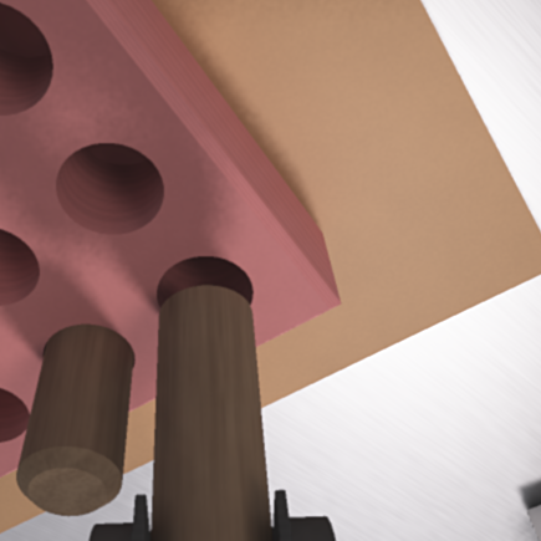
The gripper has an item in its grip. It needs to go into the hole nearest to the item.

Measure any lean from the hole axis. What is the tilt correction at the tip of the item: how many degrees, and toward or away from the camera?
8° away from the camera
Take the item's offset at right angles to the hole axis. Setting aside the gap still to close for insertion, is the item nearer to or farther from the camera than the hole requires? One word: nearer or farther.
farther
